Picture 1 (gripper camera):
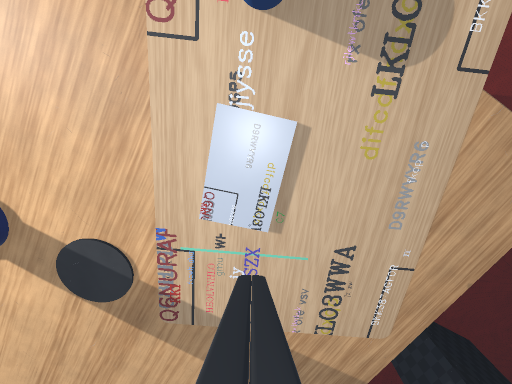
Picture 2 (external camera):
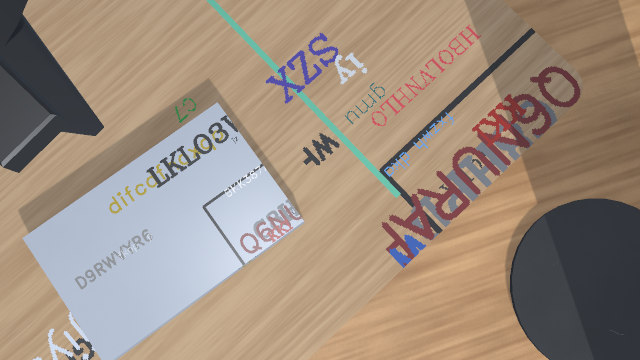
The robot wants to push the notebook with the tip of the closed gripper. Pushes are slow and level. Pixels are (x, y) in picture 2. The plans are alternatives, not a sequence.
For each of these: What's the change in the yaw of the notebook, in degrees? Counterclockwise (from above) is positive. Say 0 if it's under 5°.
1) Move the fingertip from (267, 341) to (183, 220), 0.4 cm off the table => 17
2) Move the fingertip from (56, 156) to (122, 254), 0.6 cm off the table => 25
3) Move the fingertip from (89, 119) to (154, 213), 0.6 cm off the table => 0
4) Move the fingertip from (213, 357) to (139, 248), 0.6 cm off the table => -24
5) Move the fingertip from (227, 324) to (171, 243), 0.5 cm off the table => 0
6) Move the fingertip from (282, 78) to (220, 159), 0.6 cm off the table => 0
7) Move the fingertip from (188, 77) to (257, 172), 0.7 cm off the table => -28
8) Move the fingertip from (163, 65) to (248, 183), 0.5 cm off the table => -30
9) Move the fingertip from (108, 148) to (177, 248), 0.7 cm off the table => 0
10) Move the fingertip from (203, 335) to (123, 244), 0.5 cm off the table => -32
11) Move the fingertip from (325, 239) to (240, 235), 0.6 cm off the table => 13
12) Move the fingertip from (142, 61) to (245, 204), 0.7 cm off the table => -36
